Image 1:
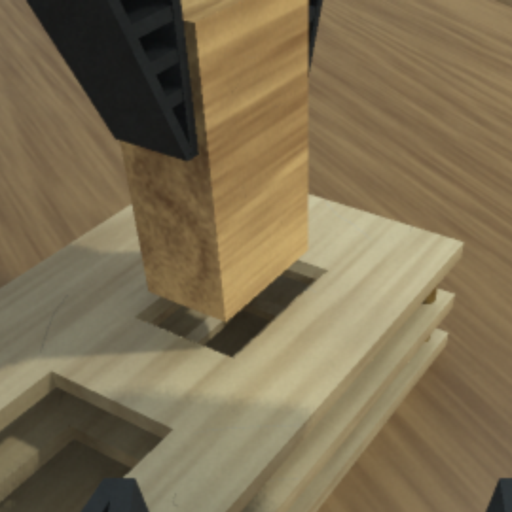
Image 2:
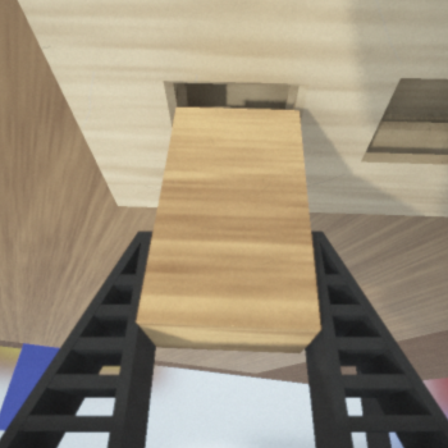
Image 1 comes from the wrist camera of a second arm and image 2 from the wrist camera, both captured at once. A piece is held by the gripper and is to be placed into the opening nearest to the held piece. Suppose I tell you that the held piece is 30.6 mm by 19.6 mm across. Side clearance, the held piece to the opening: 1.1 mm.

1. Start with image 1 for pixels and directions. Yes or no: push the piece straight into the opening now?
Yes. It's lined up and straight, so slide it straight in.

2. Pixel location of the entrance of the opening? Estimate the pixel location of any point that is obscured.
(234, 292)

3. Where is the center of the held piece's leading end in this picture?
(231, 270)

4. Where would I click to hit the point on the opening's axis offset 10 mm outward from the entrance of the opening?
(231, 253)

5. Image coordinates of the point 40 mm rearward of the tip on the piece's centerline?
(213, 72)

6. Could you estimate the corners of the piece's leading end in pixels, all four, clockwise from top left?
(148, 291), (235, 225), (308, 250), (225, 322)

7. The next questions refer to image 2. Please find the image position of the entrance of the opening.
(235, 121)

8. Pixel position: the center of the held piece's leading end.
(236, 137)

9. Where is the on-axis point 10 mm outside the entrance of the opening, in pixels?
(234, 147)

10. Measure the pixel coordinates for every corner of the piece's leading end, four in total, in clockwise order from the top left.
(176, 107), (299, 110), (288, 163), (184, 160)

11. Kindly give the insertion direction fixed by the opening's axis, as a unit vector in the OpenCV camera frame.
[0.04, -0.84, 0.54]

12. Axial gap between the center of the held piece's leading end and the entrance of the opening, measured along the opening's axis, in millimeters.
6.2 mm

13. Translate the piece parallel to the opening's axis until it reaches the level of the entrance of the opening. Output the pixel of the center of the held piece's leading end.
(237, 121)

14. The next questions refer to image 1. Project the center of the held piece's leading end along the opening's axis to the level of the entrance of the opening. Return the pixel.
(233, 294)
